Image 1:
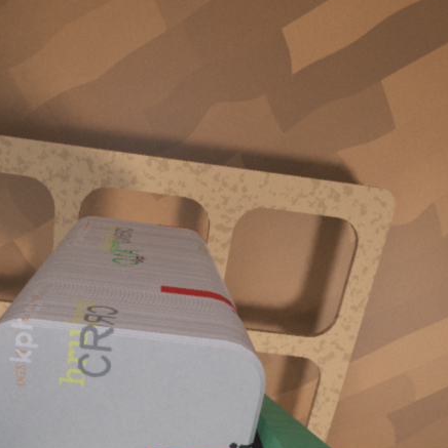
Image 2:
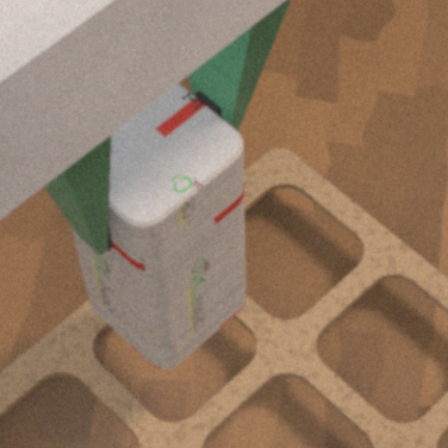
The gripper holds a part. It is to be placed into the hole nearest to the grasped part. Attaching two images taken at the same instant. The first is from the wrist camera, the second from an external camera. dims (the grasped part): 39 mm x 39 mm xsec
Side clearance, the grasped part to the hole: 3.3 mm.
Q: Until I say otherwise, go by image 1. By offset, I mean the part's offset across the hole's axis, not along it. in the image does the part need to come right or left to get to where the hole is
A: right
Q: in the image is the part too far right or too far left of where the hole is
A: too far left
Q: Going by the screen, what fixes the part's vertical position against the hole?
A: Bring it higher
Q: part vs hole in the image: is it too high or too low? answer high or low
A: low
